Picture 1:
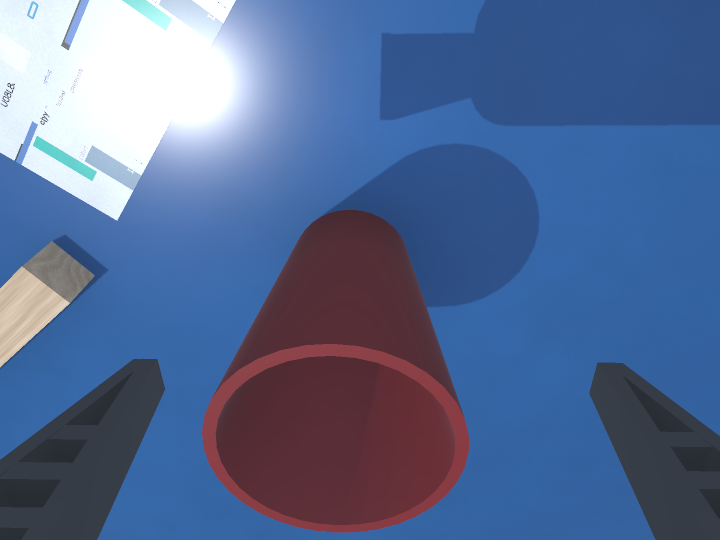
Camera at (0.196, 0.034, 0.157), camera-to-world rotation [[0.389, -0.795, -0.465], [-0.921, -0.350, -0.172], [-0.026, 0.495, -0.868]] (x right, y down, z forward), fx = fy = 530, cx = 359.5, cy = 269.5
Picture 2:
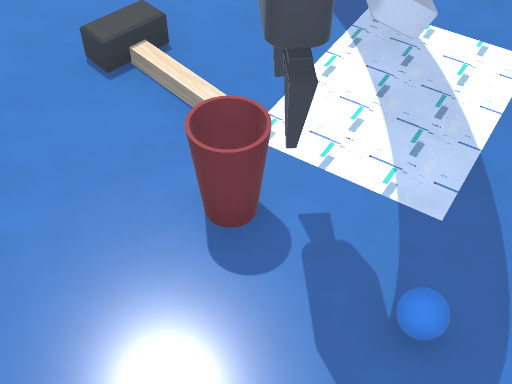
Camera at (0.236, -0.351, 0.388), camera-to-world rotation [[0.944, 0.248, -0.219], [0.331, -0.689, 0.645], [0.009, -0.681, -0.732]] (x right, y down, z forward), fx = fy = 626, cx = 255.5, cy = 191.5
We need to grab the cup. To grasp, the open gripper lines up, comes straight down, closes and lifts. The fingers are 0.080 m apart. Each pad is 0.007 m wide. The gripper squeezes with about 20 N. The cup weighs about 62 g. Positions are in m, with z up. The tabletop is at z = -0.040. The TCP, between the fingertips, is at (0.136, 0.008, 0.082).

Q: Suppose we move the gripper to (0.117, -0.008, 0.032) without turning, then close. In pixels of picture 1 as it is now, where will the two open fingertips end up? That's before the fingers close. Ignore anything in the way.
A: (261, 322) and (539, 324)

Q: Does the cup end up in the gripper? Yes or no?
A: No

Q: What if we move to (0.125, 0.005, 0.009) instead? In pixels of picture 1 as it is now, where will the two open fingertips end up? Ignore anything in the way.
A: (243, 248) and (497, 248)

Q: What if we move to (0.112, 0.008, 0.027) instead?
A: (208, 308) and (478, 309)

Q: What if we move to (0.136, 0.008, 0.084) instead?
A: (158, 380) and (596, 384)

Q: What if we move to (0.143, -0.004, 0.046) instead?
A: (268, 269) and (599, 270)
